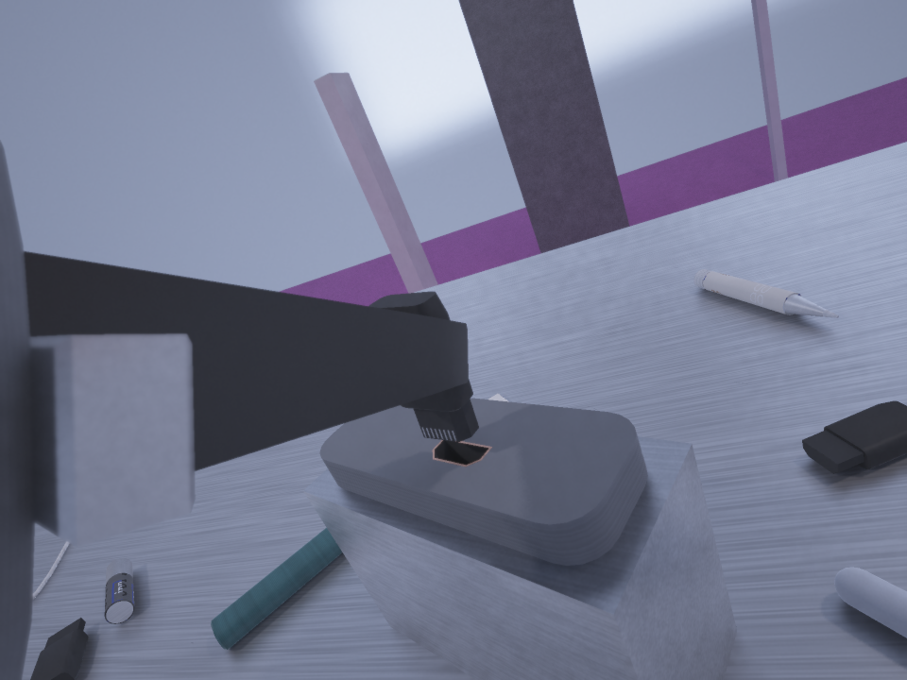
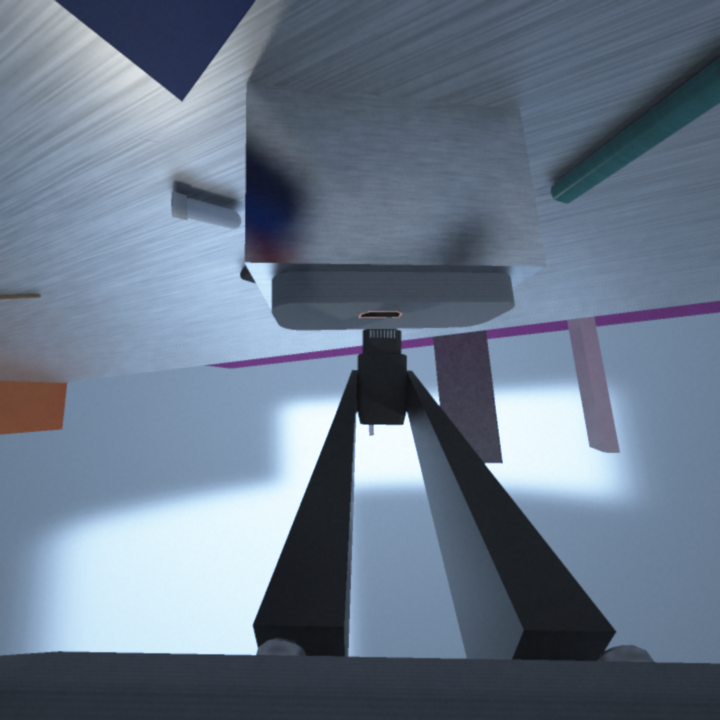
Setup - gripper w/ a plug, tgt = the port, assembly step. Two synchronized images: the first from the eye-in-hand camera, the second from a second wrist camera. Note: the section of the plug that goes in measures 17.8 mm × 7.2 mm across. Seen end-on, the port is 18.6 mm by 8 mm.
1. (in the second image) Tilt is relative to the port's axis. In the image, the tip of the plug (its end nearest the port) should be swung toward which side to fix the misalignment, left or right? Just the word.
left
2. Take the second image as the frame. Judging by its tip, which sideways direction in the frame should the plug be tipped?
Left
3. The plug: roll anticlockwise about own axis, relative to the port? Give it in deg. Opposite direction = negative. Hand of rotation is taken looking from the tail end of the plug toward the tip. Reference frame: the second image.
+7
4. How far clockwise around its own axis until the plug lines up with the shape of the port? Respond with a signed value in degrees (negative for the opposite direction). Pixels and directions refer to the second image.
+7
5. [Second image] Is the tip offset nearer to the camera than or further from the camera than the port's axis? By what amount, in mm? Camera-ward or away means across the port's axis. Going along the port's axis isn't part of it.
Nearer, 0.3 mm
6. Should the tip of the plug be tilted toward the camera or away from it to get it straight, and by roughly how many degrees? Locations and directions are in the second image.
Away from the camera, 3°
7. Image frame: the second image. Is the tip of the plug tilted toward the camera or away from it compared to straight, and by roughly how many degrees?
Toward the camera, 3°
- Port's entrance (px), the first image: [458, 452]
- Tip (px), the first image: [447, 432]
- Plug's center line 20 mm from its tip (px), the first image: [427, 373]
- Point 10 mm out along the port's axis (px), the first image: [445, 425]
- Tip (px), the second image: [382, 330]
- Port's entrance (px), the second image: [380, 314]
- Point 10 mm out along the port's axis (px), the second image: [382, 335]
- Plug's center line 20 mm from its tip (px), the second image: [381, 373]
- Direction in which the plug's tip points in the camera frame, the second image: [0.01, -1.00, 0.10]
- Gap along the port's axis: 7.7 mm
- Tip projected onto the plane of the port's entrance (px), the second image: [380, 314]
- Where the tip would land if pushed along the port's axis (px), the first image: [457, 453]
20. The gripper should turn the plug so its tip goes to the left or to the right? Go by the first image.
So the tip goes to the right.
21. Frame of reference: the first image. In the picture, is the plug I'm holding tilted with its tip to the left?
Yes
